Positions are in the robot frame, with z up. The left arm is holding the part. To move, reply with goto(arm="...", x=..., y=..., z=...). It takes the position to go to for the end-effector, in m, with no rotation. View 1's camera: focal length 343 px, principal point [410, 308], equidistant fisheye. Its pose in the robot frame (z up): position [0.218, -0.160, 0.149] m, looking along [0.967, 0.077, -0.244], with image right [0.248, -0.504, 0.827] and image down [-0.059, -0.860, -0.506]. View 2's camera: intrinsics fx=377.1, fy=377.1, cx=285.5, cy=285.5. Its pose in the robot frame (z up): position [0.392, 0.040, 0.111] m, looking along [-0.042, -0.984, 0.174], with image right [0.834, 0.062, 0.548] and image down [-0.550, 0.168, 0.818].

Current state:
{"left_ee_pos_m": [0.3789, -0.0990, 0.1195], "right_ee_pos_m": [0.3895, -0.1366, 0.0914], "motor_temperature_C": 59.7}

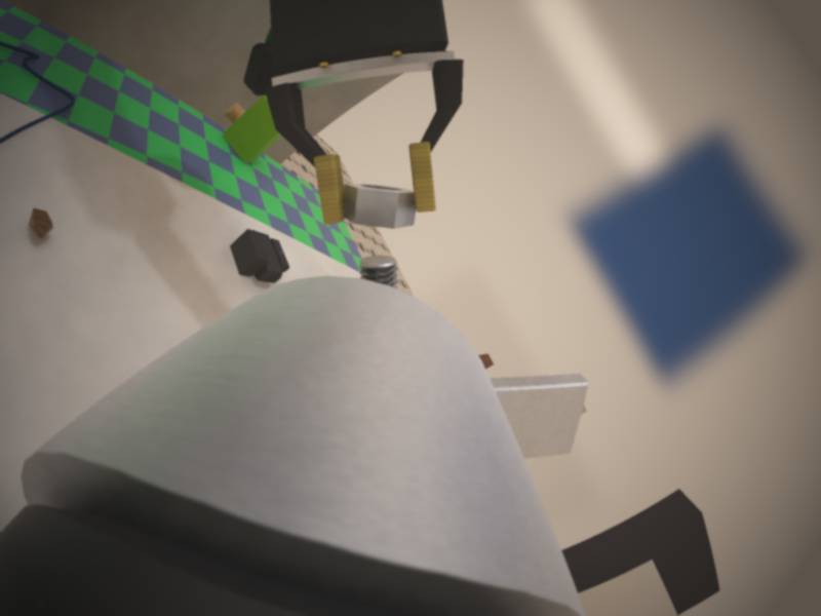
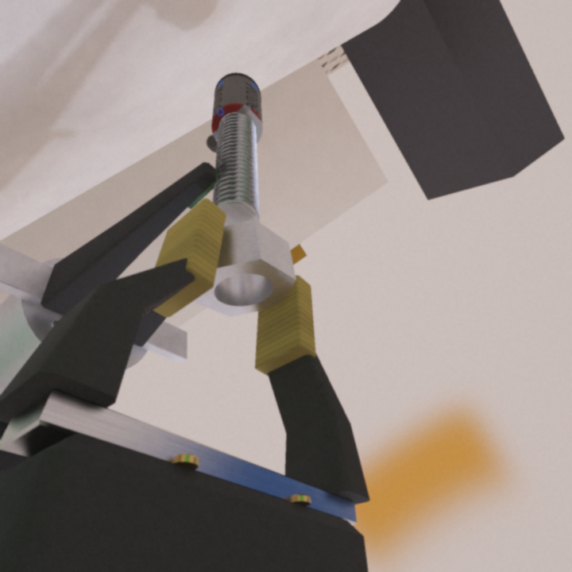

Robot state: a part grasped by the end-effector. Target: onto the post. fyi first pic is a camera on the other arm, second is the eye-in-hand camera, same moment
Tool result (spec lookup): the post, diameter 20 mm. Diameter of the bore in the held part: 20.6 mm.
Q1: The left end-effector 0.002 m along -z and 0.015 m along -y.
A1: goto(arm="left", x=0.3789, y=-0.1140, z=0.1175)
